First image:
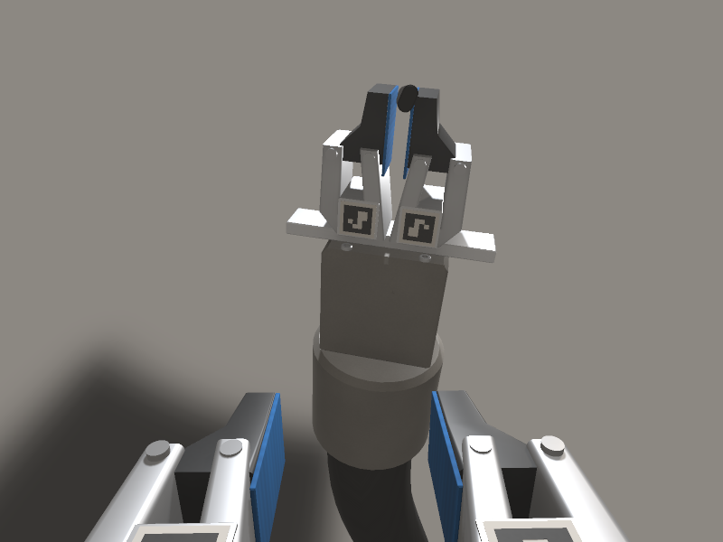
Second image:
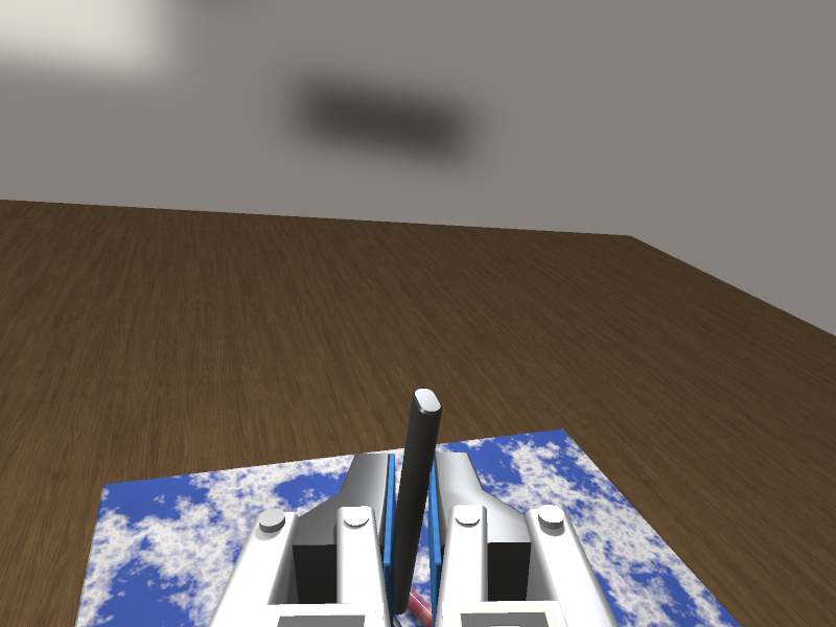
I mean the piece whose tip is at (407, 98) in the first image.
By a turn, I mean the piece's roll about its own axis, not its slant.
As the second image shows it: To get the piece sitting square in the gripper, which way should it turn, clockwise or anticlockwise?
Clockwise

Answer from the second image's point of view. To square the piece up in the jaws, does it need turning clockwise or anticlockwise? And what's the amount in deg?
18.1 degrees clockwise

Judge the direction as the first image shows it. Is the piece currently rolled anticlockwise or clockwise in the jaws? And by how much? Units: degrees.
18.1 degrees clockwise

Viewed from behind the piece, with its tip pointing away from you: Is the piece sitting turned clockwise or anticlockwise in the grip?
Anticlockwise
